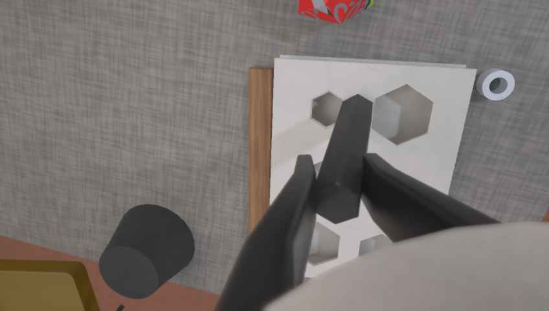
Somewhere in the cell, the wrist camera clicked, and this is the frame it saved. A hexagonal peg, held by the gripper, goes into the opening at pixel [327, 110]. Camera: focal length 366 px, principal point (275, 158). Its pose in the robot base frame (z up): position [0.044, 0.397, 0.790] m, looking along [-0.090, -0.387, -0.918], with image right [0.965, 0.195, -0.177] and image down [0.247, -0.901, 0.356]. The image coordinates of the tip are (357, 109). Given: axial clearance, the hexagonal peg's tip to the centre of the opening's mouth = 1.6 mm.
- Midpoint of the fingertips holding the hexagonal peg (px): (336, 178)
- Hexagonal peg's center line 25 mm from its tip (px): (353, 127)
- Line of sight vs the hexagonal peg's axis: 22 degrees
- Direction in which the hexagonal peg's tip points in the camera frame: [0.27, -0.48, 0.83]
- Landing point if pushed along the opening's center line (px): (357, 108)
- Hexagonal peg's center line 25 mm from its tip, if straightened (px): (358, 121)

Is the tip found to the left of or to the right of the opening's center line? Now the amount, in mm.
16.7 mm right

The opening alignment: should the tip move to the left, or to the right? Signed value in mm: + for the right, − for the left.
-16.7

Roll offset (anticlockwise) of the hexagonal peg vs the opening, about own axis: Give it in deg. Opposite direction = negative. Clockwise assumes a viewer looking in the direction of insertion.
4

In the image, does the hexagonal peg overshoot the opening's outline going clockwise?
No.

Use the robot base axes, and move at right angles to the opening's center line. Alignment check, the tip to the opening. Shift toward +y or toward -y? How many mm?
4.8 mm -y

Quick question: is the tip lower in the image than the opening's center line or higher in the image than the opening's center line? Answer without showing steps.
Higher

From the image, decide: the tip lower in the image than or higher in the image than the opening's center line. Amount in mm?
1.5 mm higher

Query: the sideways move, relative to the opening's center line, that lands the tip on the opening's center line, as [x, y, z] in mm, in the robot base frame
[-16.0, -4.8, 0.0]

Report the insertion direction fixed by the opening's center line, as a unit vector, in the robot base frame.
[0.00, 0.00, -1.00]

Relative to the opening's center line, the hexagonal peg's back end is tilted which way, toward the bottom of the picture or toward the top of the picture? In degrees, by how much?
8 degrees down

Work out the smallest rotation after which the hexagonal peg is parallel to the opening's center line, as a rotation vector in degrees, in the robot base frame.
[-9, 4, 0]

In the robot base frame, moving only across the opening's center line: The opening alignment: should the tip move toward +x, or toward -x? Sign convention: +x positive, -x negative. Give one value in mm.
-16.0

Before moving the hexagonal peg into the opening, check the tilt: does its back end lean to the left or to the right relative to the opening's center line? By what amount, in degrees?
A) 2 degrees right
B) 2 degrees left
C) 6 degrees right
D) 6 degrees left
D

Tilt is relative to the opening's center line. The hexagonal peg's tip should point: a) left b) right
a
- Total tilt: 10 degrees
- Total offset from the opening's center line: 16.7 mm
